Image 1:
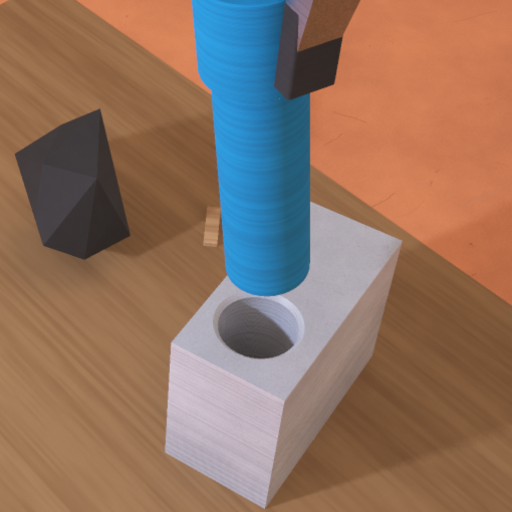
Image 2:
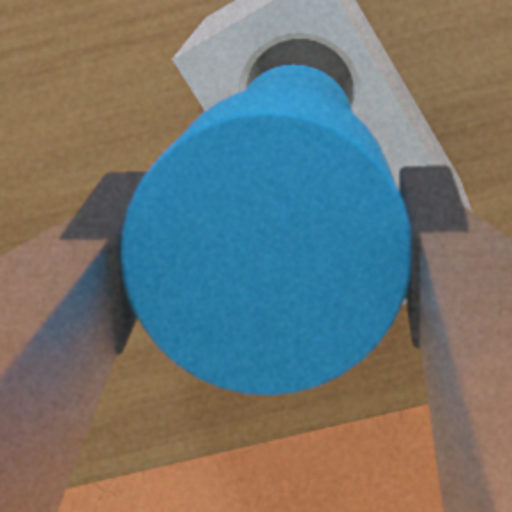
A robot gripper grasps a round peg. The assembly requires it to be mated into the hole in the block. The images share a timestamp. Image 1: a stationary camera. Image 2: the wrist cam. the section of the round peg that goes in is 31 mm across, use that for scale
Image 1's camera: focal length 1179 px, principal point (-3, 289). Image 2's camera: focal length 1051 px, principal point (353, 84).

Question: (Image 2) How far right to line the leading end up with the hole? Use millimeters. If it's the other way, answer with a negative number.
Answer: 0.1
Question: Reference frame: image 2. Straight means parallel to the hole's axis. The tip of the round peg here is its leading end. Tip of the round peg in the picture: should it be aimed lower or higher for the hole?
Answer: higher
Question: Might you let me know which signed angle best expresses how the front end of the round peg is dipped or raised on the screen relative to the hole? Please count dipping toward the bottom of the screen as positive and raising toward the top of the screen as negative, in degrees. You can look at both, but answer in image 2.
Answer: +7°
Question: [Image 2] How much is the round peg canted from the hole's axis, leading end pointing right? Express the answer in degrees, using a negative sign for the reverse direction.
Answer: -1
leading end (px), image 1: (267, 264)
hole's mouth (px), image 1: (258, 324)
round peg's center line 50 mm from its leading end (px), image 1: (263, 171)
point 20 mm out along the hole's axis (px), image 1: (263, 290)
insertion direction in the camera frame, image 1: [0.07, 0.66, 0.75]
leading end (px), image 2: (294, 124)
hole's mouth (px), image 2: (299, 93)
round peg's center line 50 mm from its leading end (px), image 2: (288, 154)
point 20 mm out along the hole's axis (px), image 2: (297, 110)
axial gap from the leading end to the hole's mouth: 35.4 mm
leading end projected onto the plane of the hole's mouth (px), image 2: (299, 93)
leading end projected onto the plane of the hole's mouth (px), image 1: (258, 324)
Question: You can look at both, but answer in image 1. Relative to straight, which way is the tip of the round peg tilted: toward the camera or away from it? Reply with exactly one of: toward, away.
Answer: away
